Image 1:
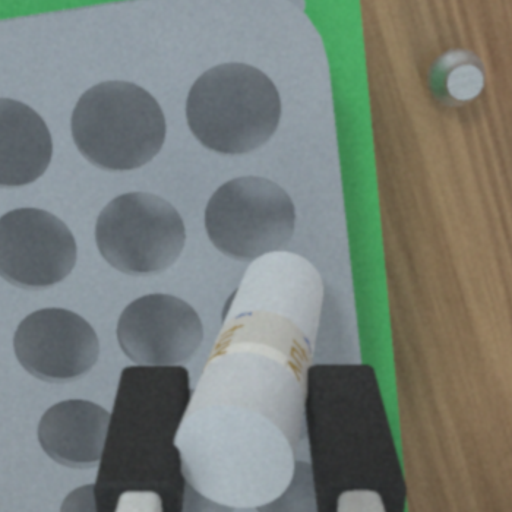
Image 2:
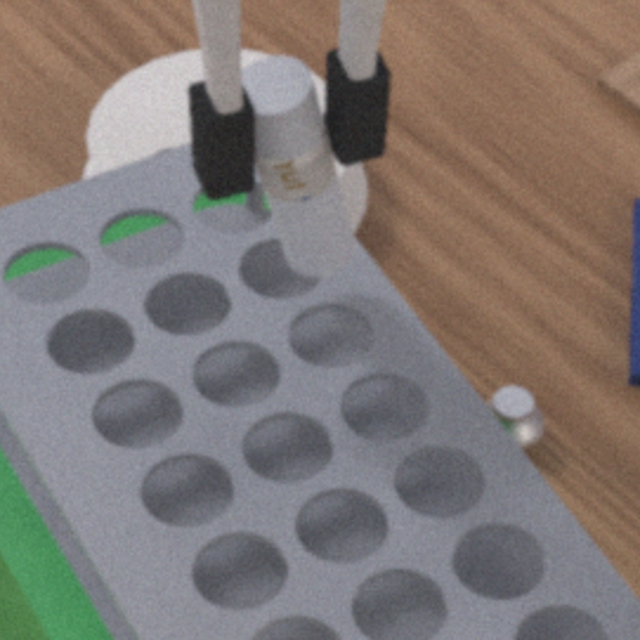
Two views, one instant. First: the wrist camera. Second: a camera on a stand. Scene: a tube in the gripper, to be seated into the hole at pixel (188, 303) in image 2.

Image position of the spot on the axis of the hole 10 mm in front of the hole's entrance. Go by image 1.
(133, 253)
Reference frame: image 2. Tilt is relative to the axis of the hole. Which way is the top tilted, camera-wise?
Toward the camera.
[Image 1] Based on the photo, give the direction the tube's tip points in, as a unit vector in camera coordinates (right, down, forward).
[0.21, -0.29, 0.93]
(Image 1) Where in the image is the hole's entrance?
(140, 234)
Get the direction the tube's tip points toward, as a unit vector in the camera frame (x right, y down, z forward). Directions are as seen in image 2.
[0.11, 0.48, 0.87]
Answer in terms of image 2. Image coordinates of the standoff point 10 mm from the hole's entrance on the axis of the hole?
(184, 272)
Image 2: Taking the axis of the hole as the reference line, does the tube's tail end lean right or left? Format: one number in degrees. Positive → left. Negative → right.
11
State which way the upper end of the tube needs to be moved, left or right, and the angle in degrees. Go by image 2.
Right, 11 degrees
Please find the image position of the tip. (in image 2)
(321, 252)
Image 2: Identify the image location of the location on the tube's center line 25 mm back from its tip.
(298, 174)
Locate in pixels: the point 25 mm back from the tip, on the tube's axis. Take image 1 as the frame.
(263, 352)
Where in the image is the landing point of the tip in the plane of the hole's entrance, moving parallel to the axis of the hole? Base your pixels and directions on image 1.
(279, 261)
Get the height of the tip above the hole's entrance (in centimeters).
1.21
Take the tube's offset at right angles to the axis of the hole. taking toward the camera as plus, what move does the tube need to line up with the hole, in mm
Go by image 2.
+2.7 mm
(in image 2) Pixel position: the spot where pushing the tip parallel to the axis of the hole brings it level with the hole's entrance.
(322, 290)
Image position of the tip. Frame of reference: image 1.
(283, 286)
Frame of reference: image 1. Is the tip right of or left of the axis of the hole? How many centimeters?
3.06 cm right
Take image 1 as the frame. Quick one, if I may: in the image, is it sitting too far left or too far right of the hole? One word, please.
right
